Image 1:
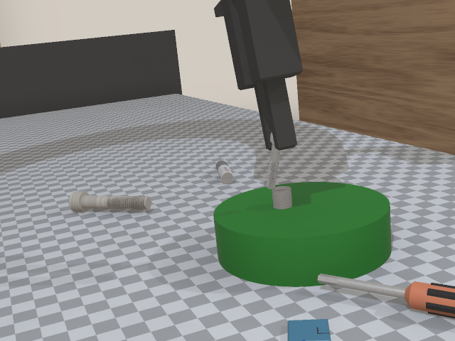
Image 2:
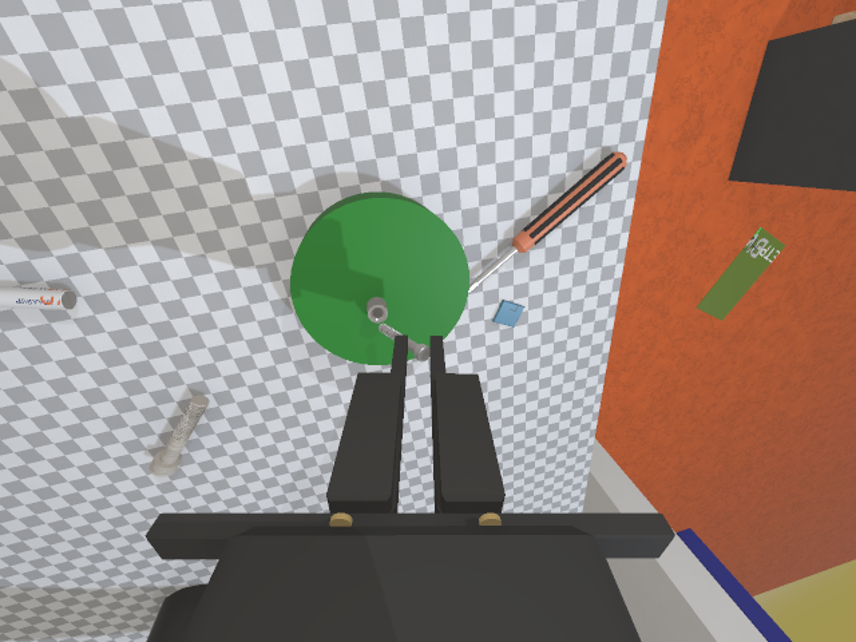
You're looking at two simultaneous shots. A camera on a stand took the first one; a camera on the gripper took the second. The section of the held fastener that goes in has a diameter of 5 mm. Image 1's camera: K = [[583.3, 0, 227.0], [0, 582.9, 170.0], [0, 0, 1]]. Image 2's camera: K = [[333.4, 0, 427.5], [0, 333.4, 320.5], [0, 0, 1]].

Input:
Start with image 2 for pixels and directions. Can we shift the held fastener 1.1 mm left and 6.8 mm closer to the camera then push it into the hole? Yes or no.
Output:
No. Swing the held fastener's back end 28° left, pivoting on its tip. Then make that move, and slide it straight in.

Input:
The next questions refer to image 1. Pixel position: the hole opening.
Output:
(281, 188)

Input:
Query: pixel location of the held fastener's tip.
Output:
(270, 186)

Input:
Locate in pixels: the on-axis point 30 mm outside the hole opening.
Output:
(277, 135)

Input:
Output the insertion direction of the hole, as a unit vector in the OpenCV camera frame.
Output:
[0.10, 0.97, 0.24]

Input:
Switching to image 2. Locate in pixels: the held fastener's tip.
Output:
(382, 327)

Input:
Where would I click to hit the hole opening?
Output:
(377, 314)

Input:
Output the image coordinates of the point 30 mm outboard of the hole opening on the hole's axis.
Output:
(382, 342)

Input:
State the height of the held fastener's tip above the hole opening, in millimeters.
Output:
2.9 mm

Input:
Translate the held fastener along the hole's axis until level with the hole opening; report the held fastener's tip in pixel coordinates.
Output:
(381, 324)

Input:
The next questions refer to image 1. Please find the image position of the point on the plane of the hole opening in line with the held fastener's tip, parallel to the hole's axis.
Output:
(271, 191)

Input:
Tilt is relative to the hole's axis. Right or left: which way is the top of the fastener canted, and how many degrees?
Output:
Right, 10 degrees

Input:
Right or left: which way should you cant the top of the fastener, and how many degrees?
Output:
Left, 10 degrees

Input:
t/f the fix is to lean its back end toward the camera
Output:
false

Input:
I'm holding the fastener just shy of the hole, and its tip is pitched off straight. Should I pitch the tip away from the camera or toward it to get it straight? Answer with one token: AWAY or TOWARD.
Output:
TOWARD
